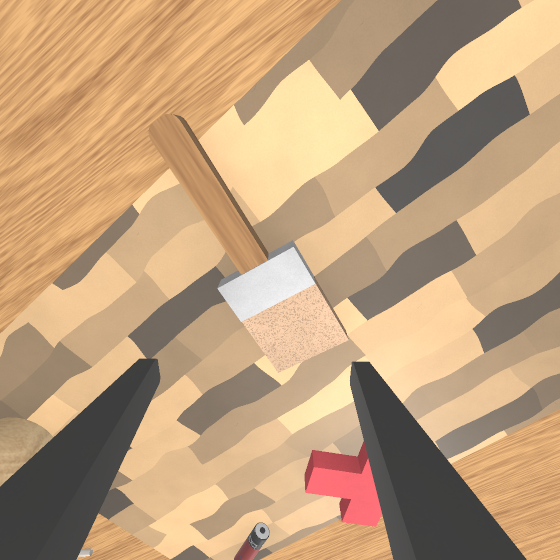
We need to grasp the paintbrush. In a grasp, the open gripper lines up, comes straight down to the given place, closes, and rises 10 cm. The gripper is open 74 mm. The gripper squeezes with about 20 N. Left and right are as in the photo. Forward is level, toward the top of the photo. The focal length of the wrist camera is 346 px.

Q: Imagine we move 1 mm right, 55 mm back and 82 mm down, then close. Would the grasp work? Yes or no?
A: No
